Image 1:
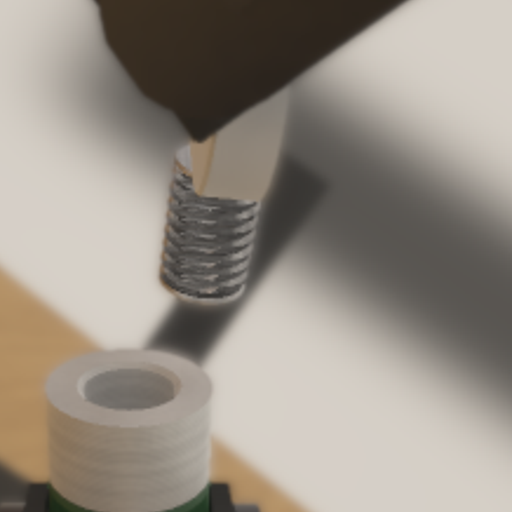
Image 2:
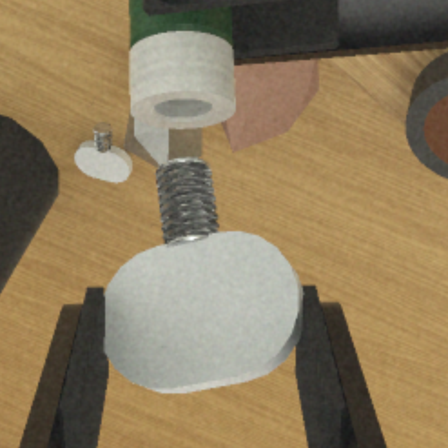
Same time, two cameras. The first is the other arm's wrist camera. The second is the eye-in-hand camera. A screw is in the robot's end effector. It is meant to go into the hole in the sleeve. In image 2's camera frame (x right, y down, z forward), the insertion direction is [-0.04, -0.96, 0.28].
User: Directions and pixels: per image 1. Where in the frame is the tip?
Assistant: (201, 283)

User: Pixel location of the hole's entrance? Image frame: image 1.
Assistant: (129, 384)

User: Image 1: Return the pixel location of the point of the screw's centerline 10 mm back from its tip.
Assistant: (217, 178)

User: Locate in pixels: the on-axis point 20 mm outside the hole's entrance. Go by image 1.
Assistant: (129, 176)

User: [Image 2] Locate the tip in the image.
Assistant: (183, 168)

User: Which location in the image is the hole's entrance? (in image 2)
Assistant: (183, 111)

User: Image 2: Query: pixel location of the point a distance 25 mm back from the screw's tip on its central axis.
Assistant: (205, 347)

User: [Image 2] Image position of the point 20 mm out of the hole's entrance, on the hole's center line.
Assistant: (187, 243)

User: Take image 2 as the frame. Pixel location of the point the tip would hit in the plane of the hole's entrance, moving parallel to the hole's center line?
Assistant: (180, 94)

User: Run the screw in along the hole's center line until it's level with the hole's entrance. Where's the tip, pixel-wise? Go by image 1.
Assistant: (197, 393)

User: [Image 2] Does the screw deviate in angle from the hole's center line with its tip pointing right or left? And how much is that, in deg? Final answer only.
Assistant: left, 5 degrees

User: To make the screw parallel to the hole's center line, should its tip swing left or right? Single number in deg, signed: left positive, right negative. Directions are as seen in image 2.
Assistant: -5

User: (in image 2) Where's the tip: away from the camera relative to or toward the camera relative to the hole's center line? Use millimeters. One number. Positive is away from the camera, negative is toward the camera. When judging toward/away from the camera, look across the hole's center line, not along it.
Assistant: -6.5

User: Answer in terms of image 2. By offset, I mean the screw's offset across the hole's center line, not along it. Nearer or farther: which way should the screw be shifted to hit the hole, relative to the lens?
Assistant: Farther

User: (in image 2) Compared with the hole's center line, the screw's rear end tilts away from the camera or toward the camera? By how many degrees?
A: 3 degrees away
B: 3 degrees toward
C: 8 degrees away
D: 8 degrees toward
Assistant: D

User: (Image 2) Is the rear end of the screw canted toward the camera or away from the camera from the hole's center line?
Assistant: toward

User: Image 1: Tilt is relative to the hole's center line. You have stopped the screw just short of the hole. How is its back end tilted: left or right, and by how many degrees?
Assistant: Right, 6°

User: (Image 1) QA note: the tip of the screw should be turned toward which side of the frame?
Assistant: Right
